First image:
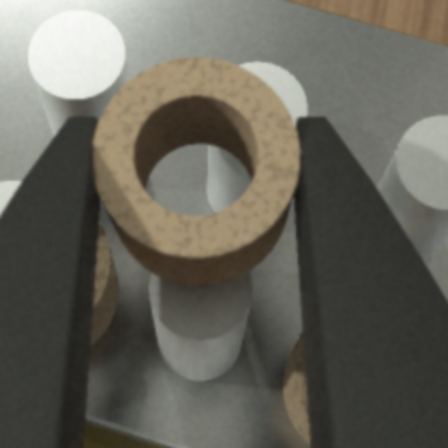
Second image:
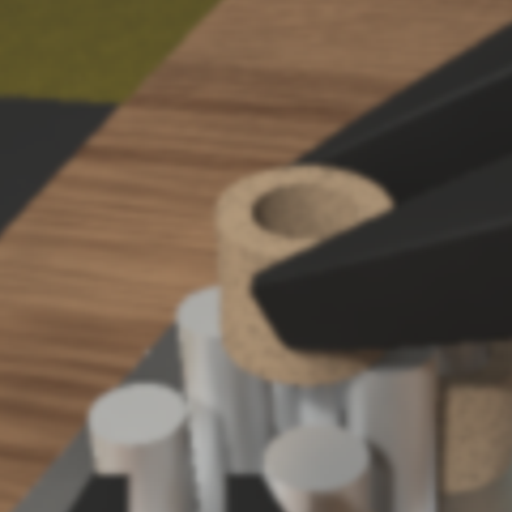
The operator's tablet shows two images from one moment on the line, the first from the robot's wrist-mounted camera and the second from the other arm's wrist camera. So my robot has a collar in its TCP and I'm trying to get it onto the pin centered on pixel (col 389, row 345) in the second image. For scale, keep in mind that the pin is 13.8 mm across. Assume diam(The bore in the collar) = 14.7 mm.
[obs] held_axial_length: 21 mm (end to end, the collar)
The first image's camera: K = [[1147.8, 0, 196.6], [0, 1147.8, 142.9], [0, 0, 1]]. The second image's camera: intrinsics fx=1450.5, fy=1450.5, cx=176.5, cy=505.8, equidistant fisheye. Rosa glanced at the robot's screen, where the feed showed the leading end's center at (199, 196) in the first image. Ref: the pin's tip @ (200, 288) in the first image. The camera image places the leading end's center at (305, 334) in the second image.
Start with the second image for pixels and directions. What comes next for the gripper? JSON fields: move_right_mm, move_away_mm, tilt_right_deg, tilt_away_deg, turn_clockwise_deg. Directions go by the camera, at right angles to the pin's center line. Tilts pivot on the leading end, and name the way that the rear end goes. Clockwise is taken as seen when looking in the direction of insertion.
{"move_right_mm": 12.2, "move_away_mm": -1.1, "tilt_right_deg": -3, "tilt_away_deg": 2, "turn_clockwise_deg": 0}
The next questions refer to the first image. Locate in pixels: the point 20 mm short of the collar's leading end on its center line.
(196, 157)
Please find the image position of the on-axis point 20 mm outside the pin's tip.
(201, 252)
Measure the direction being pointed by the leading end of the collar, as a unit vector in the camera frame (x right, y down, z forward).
[0.02, 0.28, 0.96]
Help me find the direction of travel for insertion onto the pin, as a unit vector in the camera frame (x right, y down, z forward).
[0.00, 0.33, 0.94]
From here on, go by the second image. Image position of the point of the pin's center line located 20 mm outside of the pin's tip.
(387, 226)
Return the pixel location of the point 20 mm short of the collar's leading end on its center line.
(304, 217)
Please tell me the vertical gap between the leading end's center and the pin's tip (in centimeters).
0.16 cm
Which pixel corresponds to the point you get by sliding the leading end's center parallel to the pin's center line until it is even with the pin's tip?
(305, 343)
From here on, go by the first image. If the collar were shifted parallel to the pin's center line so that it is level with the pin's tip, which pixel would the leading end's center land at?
(199, 200)
